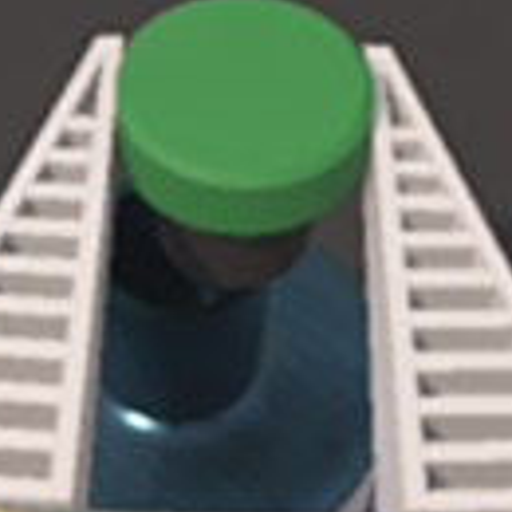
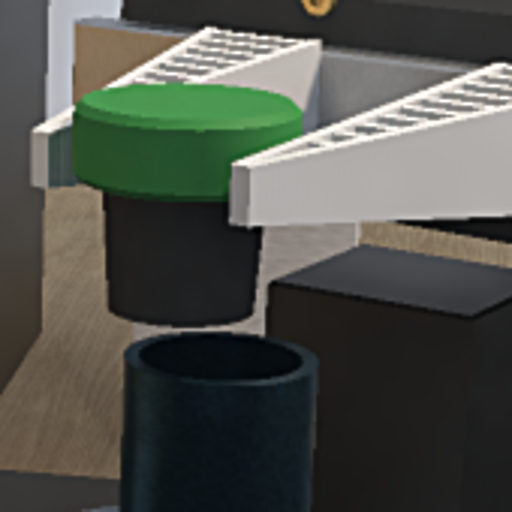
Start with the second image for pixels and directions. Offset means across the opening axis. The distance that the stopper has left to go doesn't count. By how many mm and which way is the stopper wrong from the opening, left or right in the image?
4.8 mm left
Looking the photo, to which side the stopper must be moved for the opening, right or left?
Right
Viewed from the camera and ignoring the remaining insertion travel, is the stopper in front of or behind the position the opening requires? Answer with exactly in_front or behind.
behind
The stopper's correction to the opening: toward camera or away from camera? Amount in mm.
Toward camera, 4.5 mm.
